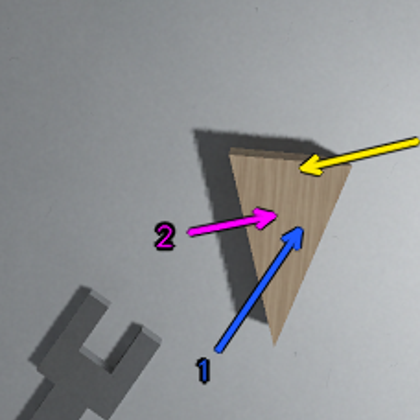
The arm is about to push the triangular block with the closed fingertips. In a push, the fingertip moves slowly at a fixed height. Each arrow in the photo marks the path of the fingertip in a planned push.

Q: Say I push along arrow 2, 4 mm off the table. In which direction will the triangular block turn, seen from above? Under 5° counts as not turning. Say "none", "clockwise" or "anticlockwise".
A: none
